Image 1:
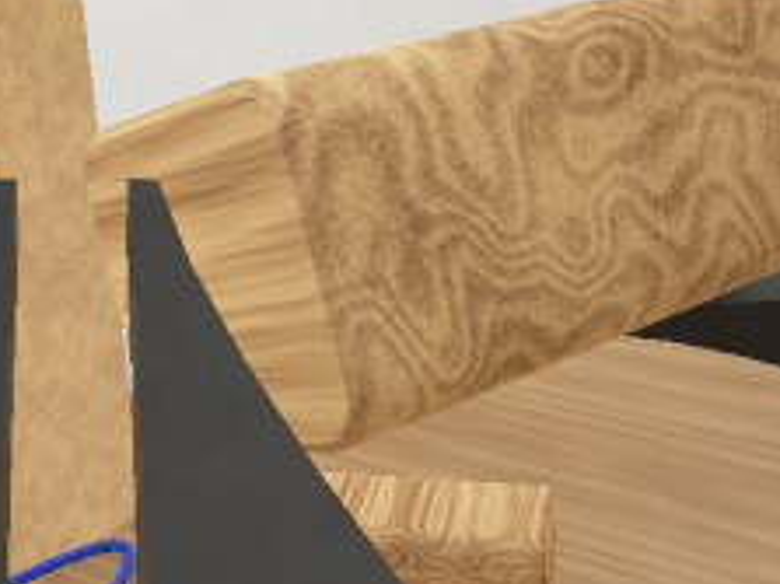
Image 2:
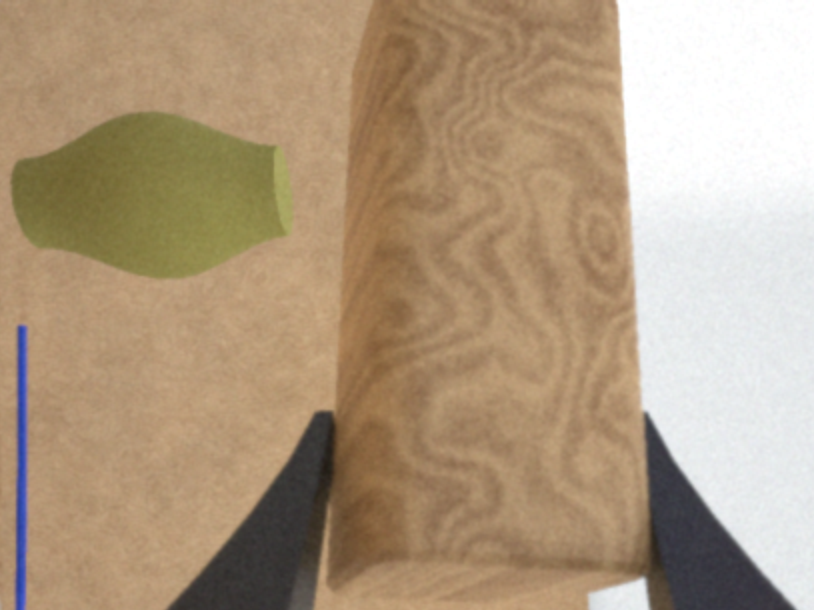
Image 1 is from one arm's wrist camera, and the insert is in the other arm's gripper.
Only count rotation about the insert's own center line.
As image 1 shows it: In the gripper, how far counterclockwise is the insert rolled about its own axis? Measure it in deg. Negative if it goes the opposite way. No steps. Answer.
19.8
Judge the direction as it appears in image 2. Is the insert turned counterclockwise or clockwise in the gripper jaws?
Clockwise
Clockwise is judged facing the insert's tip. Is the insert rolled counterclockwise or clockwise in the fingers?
Counterclockwise
